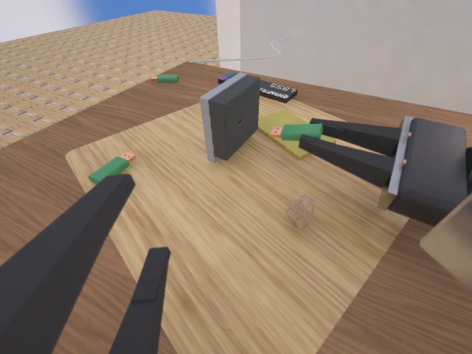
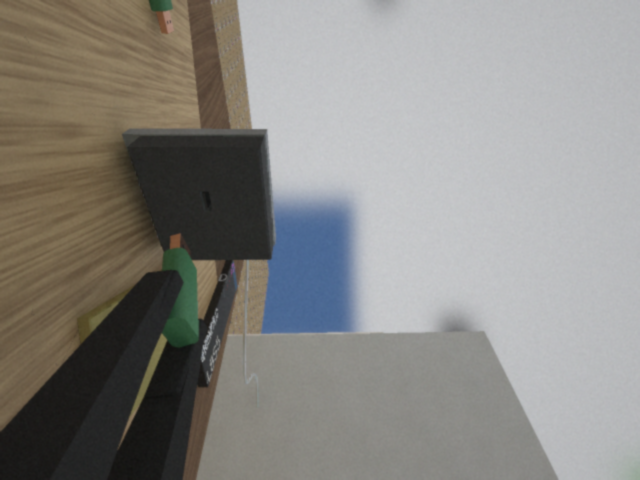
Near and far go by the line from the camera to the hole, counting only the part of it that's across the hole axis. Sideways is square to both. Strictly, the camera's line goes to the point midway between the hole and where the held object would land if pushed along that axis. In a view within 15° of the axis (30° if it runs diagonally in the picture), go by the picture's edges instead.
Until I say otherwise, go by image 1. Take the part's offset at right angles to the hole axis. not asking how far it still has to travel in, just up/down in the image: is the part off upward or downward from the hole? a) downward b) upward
a
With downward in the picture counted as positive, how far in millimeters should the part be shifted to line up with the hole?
-2 mm
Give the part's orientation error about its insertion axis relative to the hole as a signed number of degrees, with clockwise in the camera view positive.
-7.8°
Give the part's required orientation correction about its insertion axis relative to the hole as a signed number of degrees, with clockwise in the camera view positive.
7.8°
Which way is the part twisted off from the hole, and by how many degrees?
Counterclockwise, 7.8°
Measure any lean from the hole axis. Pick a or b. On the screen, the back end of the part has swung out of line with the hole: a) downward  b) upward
b
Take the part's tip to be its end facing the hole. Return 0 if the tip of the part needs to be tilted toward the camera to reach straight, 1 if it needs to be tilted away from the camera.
0
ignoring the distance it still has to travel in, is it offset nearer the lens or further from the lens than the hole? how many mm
further from the lens, 4 mm
